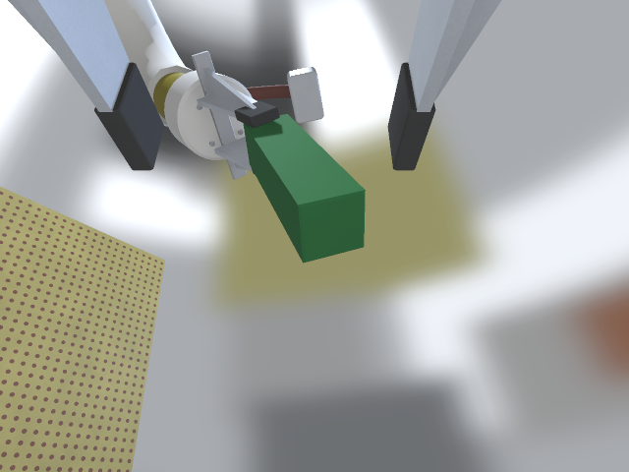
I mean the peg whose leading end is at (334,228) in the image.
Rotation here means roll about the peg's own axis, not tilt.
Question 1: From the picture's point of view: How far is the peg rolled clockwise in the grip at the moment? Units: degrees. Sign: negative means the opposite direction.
+7
